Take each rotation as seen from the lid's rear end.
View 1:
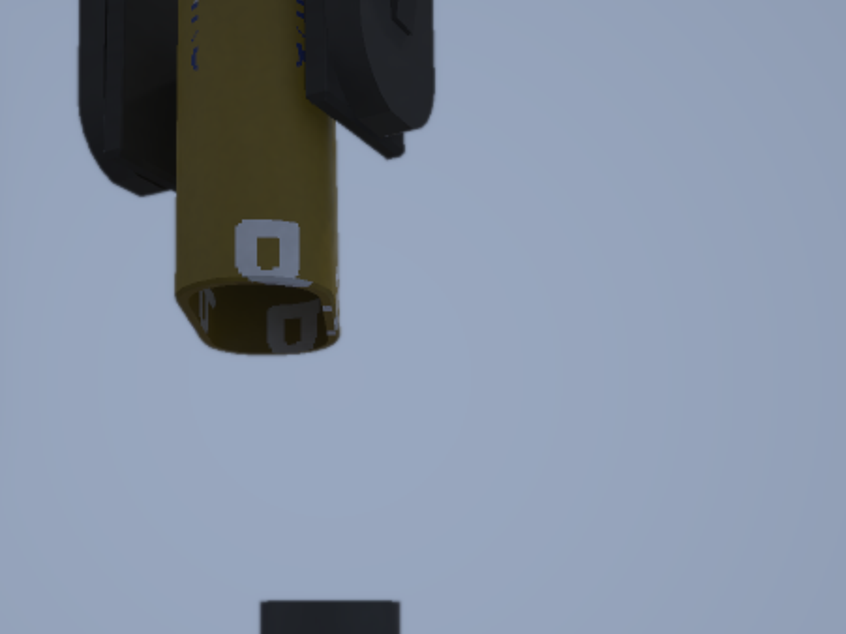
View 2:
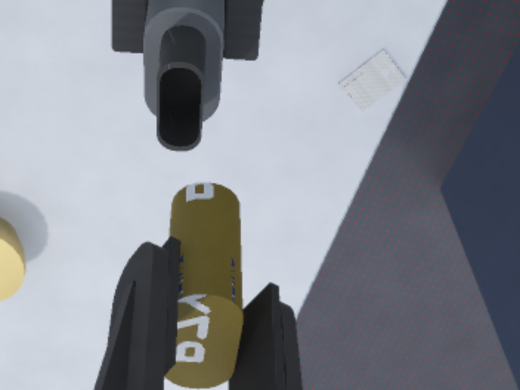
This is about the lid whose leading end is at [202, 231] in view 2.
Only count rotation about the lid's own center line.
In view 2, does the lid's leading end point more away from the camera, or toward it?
Away
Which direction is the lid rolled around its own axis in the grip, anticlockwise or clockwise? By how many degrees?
Anticlockwise, 26.9°
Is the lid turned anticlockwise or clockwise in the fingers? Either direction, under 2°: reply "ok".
Anticlockwise
